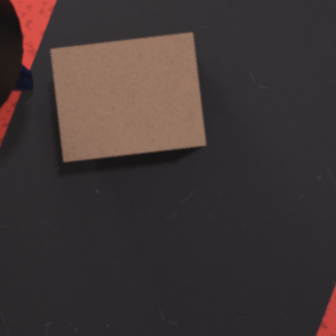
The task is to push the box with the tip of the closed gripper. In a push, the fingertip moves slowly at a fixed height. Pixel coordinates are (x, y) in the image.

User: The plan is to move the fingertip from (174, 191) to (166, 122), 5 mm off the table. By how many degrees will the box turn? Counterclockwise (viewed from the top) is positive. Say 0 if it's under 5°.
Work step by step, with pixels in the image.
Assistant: In the image, it goes mostly up.
The center of mass is at (136, 102). Projected to the push's height, it's at (142, 106).
The push's line passes right of the center of mass.
Pushing up, right of the center of mass, turns it counterclockwise.
Answer: 11
